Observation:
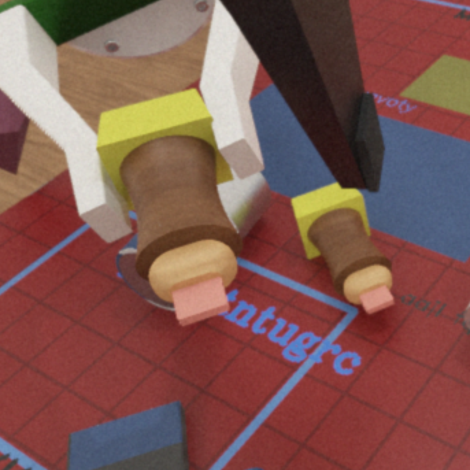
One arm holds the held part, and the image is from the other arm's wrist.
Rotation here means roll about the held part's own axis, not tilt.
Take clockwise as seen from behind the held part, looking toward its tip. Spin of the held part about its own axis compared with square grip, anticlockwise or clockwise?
Anticlockwise

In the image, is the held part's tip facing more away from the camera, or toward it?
Toward

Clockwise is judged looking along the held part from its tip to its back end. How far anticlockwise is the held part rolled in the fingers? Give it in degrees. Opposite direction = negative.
-12

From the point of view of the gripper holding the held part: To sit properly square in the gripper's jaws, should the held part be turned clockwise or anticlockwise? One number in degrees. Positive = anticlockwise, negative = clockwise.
-12
